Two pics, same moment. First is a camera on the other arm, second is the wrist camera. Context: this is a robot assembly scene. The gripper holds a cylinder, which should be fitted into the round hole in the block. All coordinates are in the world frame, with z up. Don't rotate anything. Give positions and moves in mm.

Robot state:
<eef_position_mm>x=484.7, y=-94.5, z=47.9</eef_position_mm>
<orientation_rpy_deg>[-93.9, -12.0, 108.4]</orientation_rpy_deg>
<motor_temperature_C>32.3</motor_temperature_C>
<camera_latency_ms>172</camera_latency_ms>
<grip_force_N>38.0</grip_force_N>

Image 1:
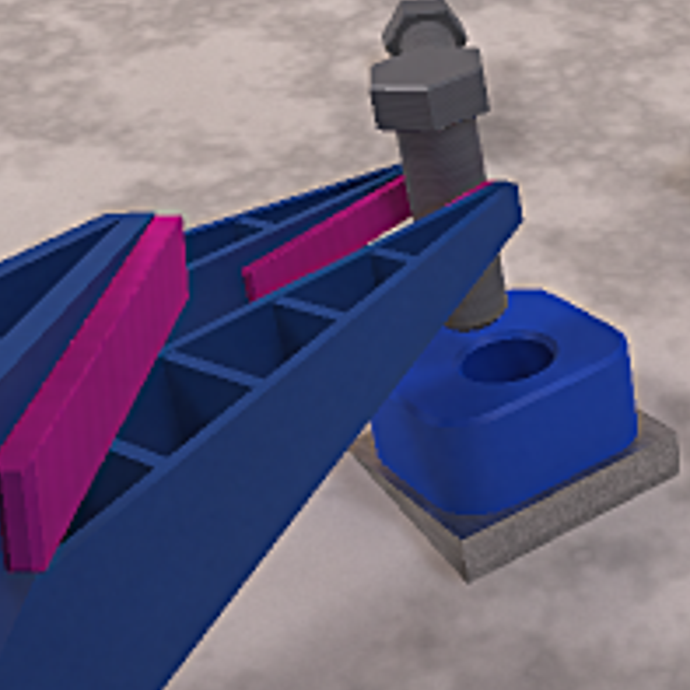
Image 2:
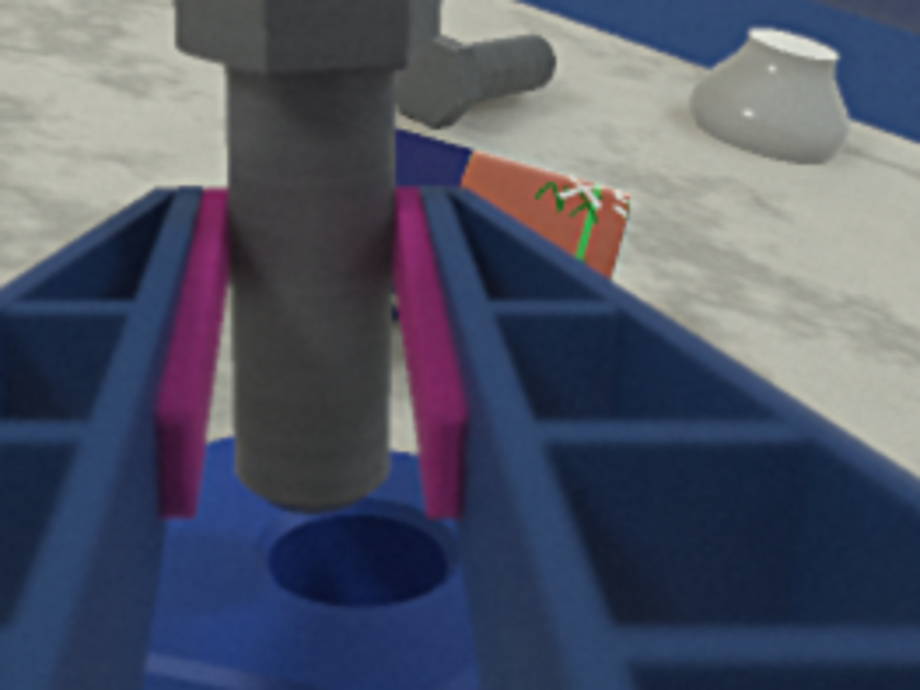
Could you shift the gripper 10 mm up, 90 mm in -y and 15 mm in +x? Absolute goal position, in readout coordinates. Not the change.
x=499.7, y=-184.5, z=57.9
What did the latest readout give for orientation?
[-93.9, -12.0, 108.4]
